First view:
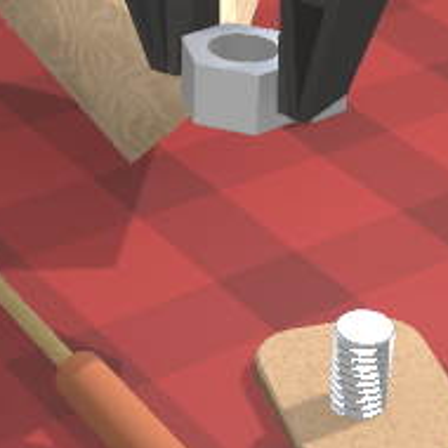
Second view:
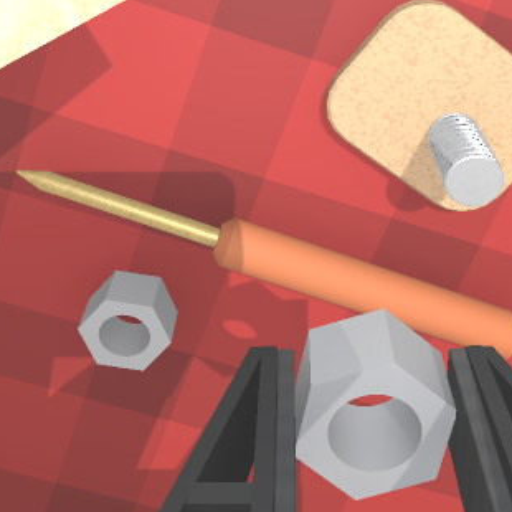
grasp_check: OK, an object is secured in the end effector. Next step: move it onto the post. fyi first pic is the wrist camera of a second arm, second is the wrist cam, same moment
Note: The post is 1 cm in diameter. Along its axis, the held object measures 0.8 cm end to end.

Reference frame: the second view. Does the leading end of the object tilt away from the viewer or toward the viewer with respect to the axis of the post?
Away

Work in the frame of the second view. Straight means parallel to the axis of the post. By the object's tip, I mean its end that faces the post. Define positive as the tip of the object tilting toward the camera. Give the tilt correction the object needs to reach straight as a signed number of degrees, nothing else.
3
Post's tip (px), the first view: (365, 326)
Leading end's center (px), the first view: (240, 108)
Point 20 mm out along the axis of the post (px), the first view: (375, 212)
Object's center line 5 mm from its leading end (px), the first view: (242, 73)
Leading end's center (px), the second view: (366, 371)
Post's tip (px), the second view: (475, 182)
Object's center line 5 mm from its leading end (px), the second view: (371, 406)
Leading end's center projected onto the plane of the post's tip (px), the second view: (345, 211)
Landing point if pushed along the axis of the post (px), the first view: (239, 297)
